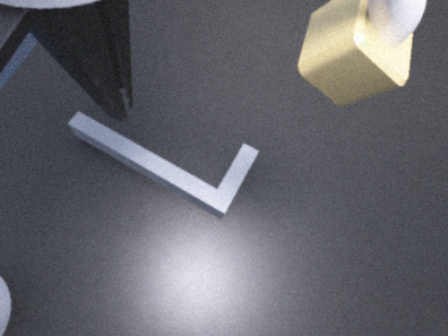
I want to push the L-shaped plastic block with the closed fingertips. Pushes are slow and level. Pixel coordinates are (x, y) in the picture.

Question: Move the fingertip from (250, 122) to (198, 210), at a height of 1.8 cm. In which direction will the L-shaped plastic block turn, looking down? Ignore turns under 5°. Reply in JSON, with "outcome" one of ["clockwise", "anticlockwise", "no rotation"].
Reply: {"outcome": "clockwise"}
